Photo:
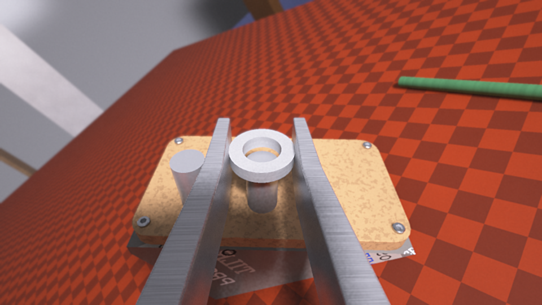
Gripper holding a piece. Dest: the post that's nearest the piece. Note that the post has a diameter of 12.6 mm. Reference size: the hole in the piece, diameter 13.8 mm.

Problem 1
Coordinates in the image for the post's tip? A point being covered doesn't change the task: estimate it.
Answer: (261, 162)
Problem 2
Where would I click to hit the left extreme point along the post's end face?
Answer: (244, 162)
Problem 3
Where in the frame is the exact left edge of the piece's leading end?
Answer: (229, 159)
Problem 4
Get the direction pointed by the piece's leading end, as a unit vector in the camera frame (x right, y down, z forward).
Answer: [-0.02, 0.75, 0.66]
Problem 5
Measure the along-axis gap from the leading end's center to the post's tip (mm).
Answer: 1.5 mm
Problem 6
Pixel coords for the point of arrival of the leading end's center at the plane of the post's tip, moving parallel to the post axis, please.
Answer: (262, 162)
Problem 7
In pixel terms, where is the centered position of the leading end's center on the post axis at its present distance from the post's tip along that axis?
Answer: (261, 159)
